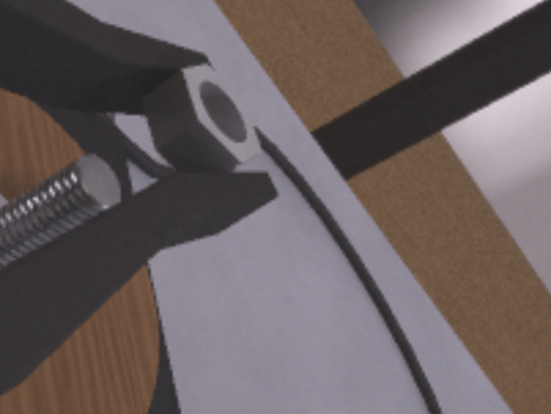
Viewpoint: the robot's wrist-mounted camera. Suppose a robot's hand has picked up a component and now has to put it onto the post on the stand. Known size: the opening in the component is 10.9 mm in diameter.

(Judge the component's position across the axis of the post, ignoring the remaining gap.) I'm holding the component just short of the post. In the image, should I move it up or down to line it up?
up
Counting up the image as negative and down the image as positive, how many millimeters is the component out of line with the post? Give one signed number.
+1.2 mm
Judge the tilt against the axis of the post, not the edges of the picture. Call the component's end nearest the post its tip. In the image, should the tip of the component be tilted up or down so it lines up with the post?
up
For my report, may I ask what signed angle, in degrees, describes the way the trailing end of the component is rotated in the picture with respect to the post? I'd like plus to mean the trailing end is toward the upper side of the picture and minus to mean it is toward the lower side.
+3°
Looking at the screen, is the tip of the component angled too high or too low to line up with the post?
Too low
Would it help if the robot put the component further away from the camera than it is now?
No
